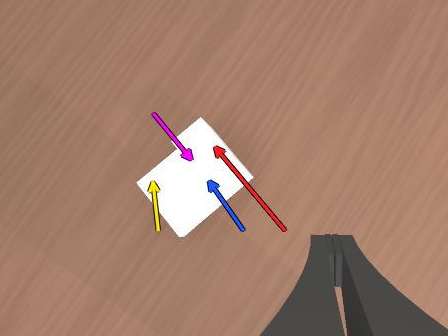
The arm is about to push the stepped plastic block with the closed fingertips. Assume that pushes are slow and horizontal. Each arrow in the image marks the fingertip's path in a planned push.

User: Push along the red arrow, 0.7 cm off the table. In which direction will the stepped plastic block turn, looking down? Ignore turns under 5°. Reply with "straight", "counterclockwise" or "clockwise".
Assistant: counterclockwise
